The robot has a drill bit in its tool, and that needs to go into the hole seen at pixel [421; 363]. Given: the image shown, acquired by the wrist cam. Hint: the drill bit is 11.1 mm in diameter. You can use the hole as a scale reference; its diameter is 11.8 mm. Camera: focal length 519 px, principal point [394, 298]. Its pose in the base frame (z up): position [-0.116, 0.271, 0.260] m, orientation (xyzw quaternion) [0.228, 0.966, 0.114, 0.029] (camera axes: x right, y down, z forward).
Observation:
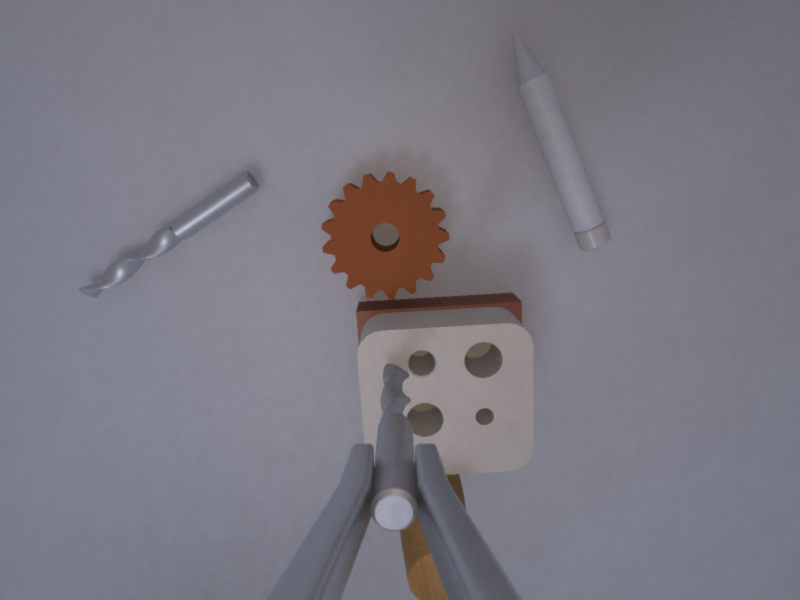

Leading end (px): [396, 371]
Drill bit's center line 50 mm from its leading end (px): [395, 419]
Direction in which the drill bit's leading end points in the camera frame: [0.01, -0.18, 0.98]
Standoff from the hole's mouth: 3.7 mm
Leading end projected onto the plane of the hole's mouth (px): [396, 368]

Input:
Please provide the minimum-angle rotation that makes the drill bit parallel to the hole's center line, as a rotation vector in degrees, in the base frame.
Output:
[-3, 1, 0]

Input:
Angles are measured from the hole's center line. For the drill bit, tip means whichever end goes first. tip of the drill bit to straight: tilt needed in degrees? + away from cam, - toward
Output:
-3°

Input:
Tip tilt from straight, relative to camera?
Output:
3° away from the camera.

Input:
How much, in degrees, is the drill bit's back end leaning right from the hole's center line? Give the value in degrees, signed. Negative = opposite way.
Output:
0

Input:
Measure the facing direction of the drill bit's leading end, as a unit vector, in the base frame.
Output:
[0.02, 0.05, -1.00]

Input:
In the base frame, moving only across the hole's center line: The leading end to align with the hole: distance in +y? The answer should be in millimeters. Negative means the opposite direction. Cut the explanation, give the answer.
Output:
+3.1

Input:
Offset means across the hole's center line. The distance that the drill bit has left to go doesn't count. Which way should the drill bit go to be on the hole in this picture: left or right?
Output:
right
